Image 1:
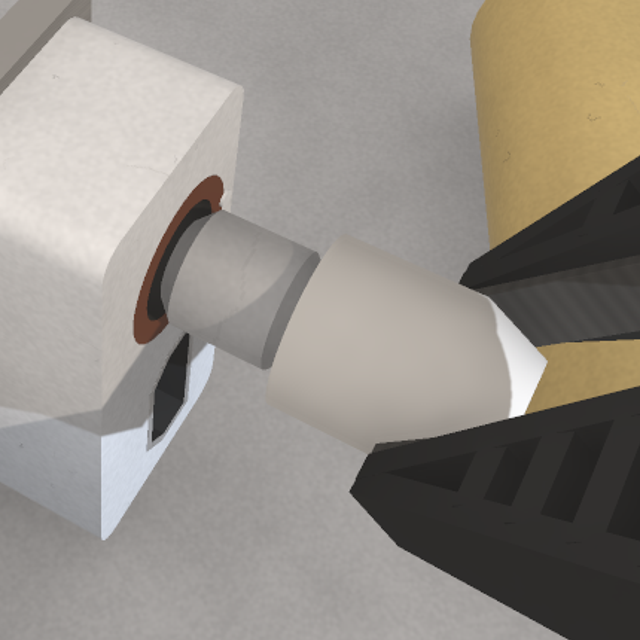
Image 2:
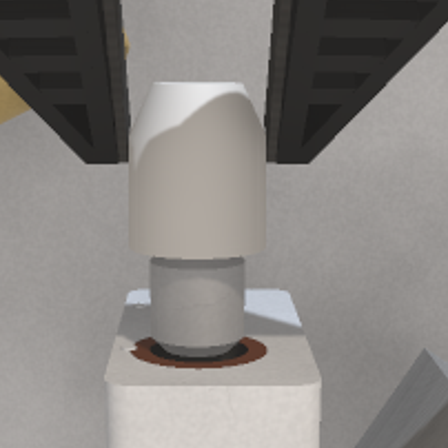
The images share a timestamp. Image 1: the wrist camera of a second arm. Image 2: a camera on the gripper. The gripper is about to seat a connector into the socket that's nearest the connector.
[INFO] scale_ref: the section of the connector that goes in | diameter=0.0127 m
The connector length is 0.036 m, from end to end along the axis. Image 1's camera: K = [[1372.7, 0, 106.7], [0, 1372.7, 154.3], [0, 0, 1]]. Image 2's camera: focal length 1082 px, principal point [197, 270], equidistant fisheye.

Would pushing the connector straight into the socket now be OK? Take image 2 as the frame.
Yes. It's lined up and straight, so slide it straight in.
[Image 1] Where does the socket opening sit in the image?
[179, 260]
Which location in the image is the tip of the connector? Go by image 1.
[181, 259]
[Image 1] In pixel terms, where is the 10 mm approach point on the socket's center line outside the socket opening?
[268, 302]
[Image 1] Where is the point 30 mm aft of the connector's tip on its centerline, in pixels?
[463, 392]
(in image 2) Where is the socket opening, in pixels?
[198, 349]
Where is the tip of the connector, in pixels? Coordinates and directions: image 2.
[197, 347]
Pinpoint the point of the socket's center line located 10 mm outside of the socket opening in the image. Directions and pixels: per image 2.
[198, 277]
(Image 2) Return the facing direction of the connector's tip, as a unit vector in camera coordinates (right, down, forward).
[0.00, 0.98, 0.20]
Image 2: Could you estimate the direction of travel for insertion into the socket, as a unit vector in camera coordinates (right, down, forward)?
[0.00, 0.98, 0.20]
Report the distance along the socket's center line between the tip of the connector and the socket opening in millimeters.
0.2 mm
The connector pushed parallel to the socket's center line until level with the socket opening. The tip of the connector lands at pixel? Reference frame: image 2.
[197, 349]
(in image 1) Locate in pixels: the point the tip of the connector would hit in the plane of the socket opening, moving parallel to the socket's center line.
[180, 259]
